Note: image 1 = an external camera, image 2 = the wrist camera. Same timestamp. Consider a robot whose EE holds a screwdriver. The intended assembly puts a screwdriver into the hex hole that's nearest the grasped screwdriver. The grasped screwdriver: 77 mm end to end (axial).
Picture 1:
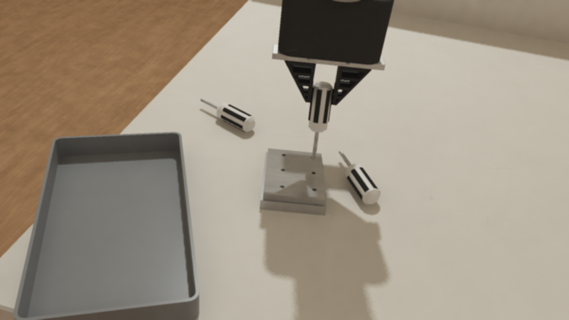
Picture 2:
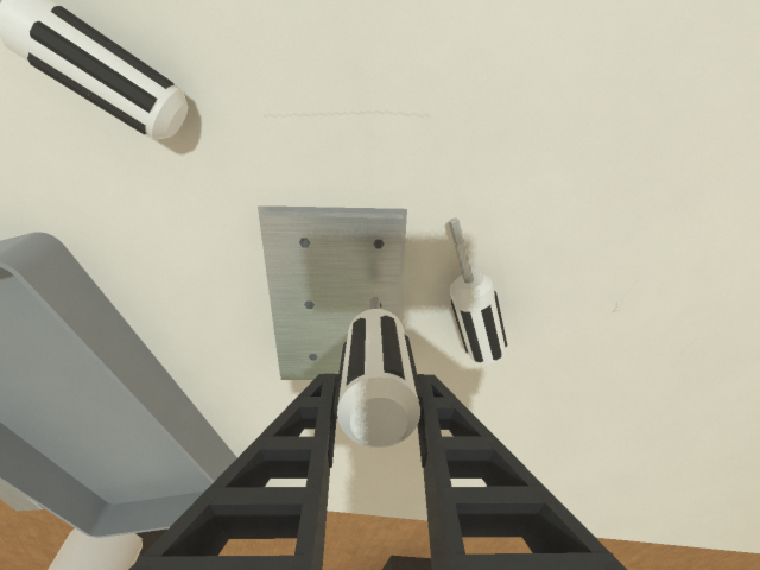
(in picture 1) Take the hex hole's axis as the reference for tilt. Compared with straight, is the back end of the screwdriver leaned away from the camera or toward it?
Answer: Away from the camera
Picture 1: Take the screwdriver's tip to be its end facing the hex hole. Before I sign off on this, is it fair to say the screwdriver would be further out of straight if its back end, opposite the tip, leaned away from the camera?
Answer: Yes
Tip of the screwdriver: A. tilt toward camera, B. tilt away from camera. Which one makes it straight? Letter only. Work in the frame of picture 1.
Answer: B
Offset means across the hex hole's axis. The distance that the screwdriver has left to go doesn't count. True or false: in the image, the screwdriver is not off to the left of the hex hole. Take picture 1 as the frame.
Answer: False
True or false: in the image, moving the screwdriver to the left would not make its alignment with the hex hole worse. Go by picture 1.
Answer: False
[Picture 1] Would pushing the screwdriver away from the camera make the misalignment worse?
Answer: Yes
